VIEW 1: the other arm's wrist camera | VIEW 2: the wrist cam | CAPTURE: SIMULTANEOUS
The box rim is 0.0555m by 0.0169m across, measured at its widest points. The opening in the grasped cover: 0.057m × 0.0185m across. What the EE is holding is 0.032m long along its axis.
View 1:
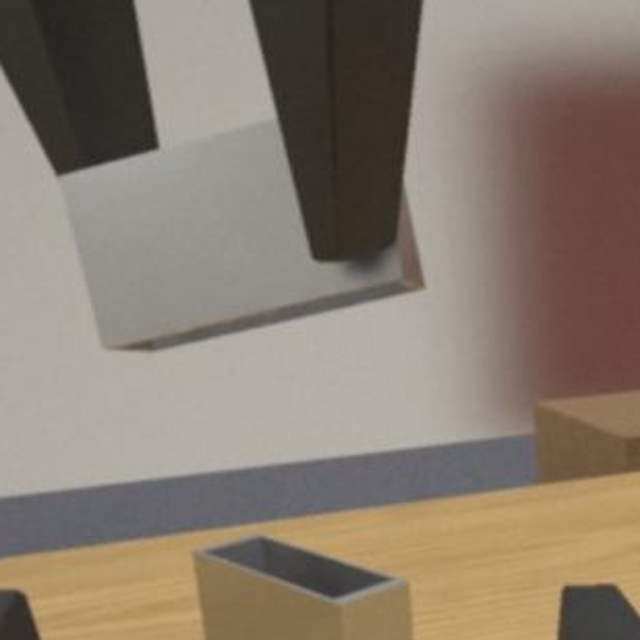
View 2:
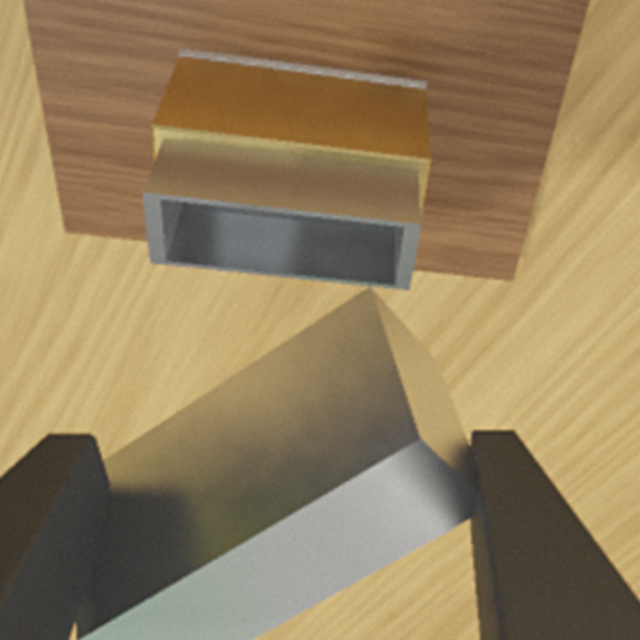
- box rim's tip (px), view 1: [293, 564]
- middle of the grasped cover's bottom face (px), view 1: [268, 319]
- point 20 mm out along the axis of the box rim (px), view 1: [282, 471]
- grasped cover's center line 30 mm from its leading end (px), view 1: [231, 158]
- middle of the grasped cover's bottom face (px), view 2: [258, 417]
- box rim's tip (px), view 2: [283, 244]
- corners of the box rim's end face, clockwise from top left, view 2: [142, 192], [421, 224], [409, 290], [149, 263]
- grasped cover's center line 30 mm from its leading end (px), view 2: [283, 564]
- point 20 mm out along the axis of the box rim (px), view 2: [274, 303]
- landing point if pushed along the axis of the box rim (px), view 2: [283, 247]
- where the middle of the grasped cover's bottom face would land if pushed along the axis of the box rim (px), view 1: [296, 564]
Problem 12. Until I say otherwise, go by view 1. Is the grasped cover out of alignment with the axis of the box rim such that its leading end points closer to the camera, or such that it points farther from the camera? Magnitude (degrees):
closer, 11°
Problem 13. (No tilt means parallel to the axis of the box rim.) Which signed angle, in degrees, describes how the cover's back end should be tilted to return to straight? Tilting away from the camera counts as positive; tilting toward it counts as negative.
-11°
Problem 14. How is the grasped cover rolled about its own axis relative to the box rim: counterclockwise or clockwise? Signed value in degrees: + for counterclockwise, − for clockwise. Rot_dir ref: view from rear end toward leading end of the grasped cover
39
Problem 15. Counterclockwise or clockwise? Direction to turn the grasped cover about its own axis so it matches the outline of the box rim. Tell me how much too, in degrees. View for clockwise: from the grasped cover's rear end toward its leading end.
clockwise, 39°
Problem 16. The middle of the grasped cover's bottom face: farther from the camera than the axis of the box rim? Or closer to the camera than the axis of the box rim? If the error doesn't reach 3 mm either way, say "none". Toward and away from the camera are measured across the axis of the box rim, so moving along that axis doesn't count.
none
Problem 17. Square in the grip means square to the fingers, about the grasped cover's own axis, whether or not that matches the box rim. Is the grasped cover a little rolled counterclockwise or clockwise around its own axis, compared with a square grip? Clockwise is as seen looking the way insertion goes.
counterclockwise
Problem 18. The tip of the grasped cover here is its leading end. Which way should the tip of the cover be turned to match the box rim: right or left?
Left
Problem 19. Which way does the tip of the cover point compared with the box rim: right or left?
Right
